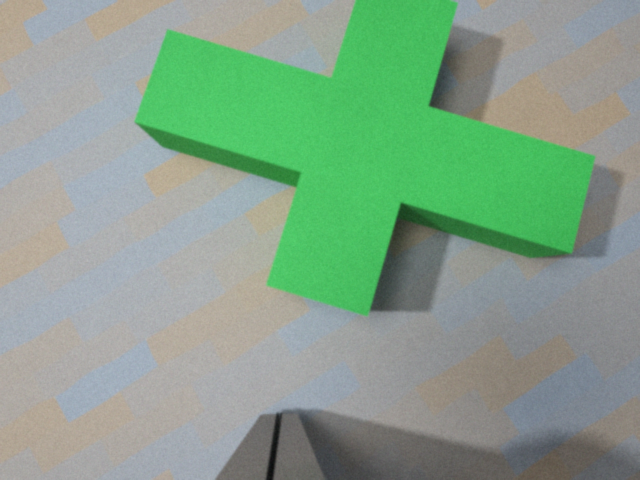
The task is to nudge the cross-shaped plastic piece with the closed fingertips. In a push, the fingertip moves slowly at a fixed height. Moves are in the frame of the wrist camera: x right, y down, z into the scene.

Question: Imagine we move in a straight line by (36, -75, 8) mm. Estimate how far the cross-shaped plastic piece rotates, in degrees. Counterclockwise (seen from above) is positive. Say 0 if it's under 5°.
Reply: 27
